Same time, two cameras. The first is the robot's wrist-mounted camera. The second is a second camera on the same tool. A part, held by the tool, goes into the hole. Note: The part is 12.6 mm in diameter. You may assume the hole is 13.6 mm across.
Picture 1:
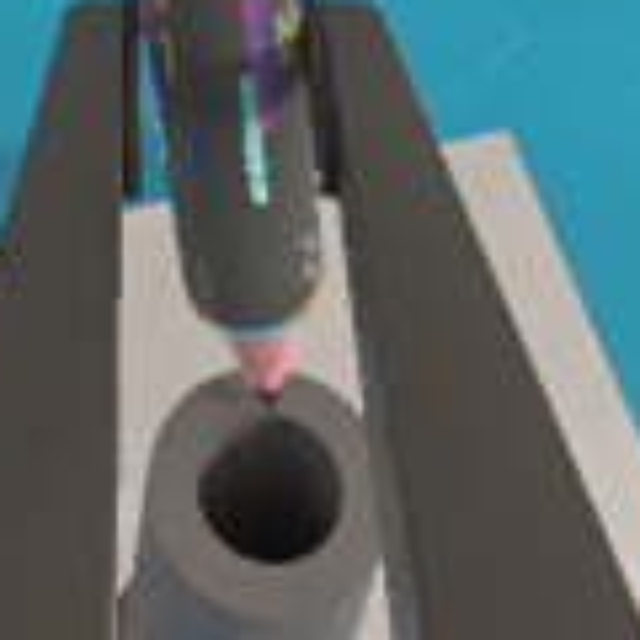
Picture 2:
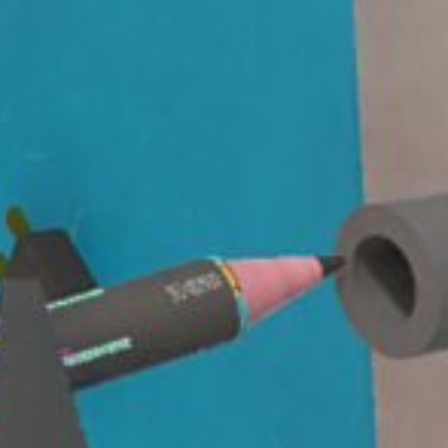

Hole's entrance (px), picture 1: [269, 487]
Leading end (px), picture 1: [269, 402]
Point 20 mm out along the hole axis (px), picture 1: [293, 379]
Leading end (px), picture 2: [343, 260]
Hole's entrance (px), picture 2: [382, 280]
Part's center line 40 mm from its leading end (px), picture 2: [110, 332]
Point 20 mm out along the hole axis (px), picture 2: [274, 300]
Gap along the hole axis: 1.3 mm
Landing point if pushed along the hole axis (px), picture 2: [350, 259]
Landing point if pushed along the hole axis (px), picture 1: [268, 409]
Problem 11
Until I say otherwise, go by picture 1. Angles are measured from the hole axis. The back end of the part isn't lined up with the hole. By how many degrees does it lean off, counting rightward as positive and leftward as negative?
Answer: -10°
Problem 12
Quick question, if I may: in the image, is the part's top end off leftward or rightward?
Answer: It is off 10° leftward.
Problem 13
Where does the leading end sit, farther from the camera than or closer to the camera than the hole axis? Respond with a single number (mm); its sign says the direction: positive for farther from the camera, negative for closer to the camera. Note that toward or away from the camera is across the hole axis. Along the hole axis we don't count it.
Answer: 7.0
